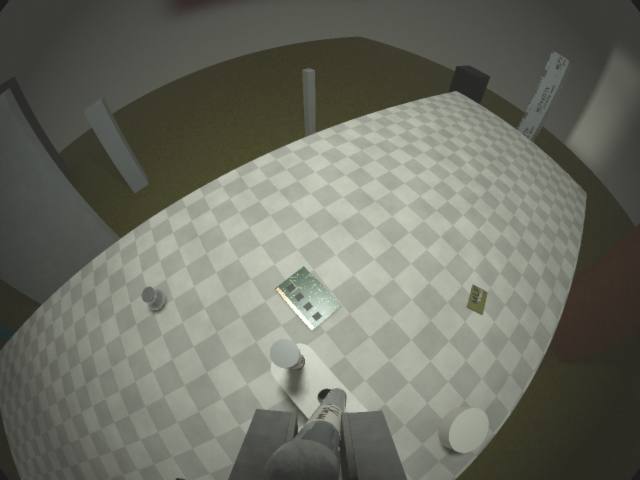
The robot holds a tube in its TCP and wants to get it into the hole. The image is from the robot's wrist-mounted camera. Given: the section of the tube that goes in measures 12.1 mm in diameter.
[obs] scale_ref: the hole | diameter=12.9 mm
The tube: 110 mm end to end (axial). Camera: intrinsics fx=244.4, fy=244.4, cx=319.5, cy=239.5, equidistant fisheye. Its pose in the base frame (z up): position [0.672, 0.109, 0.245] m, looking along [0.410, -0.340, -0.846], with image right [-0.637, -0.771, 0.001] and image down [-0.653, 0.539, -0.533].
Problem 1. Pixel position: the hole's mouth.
x=326, y=397

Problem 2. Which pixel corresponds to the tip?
x=337, y=397

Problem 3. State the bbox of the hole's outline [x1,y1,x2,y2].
[317, 388, 336, 405]

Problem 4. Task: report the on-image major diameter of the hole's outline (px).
19 px

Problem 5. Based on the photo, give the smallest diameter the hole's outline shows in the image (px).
17 px

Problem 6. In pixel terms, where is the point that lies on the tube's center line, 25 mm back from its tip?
x=334, y=404

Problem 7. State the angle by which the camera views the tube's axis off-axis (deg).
10 deg

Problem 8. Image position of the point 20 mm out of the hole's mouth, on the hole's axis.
x=327, y=399

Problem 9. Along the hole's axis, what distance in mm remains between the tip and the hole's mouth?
Can't tell exactly from nearly end-on: roughly 19 to 38 mm. A look from the side would help.

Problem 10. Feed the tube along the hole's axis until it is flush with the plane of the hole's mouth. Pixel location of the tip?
x=335, y=394

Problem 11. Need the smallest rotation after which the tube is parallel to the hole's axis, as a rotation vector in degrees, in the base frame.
[9, -1, 0]

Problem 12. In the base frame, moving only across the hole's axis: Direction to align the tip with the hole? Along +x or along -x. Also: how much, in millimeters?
+x, 2.2 mm

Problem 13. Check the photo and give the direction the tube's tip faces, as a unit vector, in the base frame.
[-0.02, -0.15, -0.99]

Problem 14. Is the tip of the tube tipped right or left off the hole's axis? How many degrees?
Right, 7 deg

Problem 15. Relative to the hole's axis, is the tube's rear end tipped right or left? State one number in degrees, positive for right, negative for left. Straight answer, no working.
-7

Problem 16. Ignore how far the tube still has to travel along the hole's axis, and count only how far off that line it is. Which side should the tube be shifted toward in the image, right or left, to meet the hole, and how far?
Left, 5.7 mm

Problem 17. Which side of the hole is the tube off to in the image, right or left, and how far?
Right, 5.7 mm

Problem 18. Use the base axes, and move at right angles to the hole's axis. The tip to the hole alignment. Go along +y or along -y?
+y

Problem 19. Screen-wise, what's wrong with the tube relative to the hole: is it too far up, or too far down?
It's too far up on the screen.

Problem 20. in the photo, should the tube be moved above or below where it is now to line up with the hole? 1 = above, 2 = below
2

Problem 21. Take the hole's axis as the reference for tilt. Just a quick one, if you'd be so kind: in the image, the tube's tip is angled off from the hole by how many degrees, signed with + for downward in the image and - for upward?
-5°
